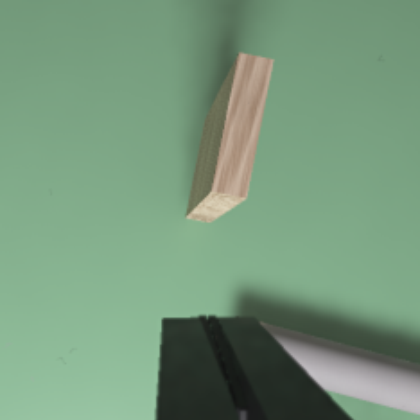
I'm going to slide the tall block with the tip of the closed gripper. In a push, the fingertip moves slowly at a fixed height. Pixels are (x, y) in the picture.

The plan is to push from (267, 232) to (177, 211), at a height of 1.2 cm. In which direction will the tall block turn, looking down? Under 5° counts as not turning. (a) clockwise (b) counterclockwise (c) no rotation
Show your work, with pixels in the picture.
In the picture, it goes mostly left.
The center of mass is at (222, 152). Projected to the push's height, it's at (210, 167).
The push's line passes below the center of mass.
Pushing left, below the center of mass, turns it clockwise.
Answer: a
